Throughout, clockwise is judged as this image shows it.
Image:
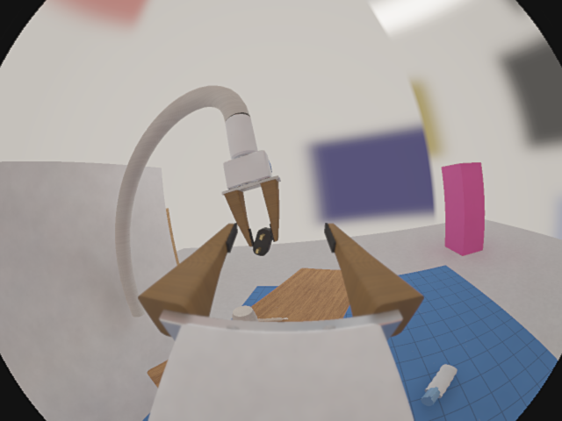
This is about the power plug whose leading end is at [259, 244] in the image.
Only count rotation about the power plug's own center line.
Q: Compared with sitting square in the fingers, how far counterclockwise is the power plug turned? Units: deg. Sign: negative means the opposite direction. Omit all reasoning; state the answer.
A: -31

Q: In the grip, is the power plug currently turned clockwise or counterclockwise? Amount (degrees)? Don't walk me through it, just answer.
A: 31° clockwise

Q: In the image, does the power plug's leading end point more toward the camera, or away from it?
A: toward
